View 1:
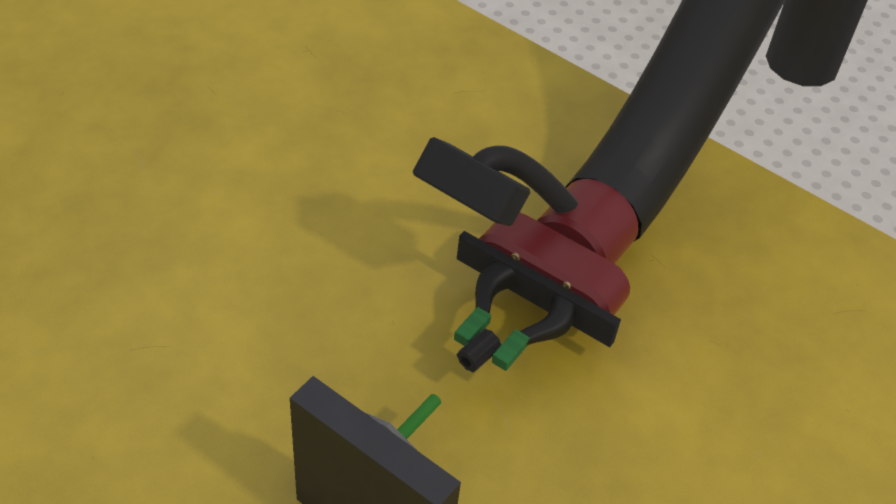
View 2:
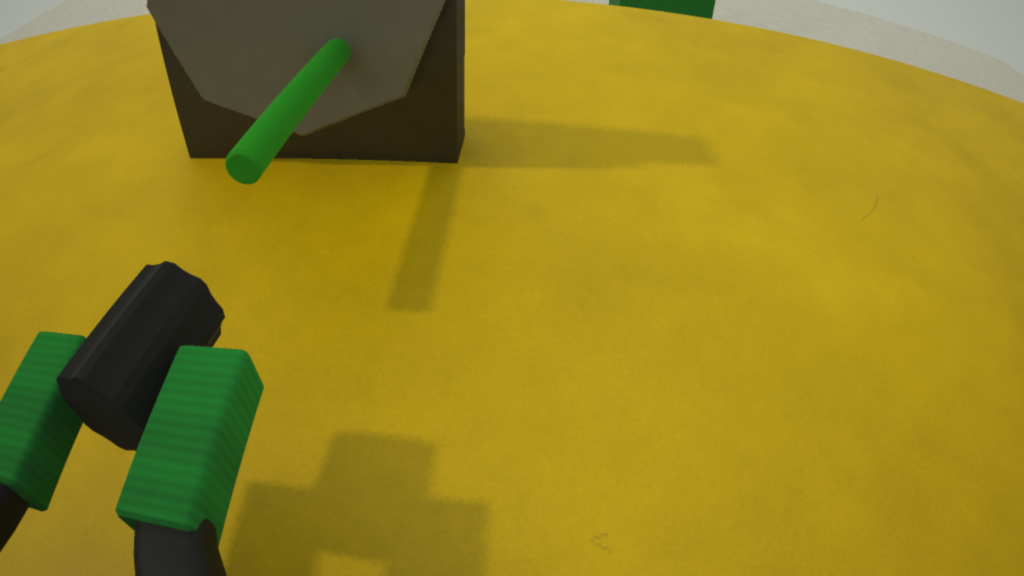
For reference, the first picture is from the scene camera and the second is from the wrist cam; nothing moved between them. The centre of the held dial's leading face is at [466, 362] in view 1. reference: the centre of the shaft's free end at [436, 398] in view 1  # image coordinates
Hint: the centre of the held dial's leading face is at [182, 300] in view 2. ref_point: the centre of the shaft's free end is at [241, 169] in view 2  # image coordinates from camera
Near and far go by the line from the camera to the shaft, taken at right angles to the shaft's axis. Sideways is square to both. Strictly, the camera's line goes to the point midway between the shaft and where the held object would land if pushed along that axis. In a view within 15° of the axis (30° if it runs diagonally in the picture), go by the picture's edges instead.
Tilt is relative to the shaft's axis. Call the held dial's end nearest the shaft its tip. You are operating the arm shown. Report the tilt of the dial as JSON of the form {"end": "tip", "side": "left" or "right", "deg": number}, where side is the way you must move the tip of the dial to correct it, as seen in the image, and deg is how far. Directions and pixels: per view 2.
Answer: {"end": "tip", "side": "left", "deg": 5.6}
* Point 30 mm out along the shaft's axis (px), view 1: [471, 362]
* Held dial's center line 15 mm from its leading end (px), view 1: [484, 345]
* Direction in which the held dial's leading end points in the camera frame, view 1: [-0.69, 0.55, -0.48]
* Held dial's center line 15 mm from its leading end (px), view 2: [125, 380]
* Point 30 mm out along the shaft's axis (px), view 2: [159, 289]
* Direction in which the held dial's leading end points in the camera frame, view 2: [0.15, -0.65, 0.75]
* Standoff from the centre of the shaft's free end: 29.6 mm
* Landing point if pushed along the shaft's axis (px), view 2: [259, 179]
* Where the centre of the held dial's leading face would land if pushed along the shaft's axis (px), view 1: [431, 397]
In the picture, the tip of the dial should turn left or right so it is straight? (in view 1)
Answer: right
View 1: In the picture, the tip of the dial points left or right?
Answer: left
